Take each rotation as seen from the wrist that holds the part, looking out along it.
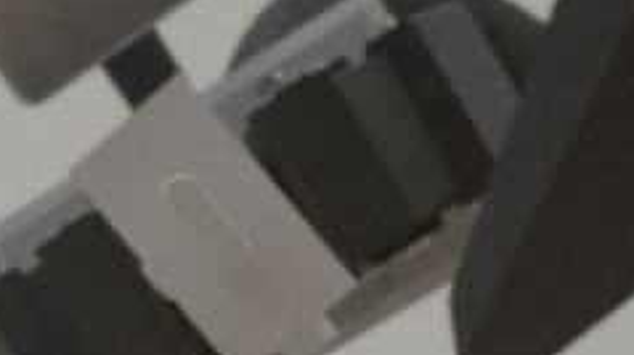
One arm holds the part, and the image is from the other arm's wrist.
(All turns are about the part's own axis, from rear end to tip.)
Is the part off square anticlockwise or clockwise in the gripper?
clockwise

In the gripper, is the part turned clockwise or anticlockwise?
clockwise
